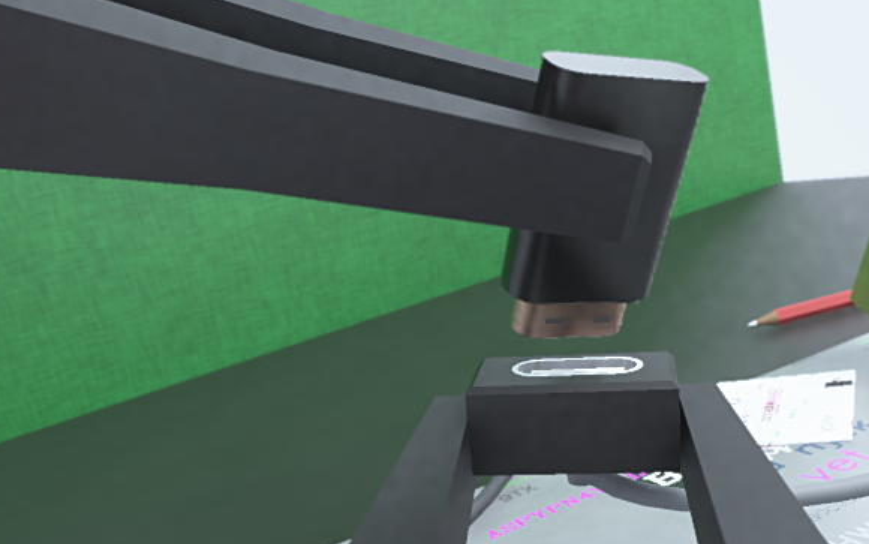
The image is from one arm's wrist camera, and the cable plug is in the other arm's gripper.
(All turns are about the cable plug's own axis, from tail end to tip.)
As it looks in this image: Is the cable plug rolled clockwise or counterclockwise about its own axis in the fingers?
counterclockwise
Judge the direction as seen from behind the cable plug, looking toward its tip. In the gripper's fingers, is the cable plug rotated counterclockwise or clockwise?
counterclockwise
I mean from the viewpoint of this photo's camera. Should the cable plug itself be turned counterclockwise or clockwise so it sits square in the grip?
clockwise
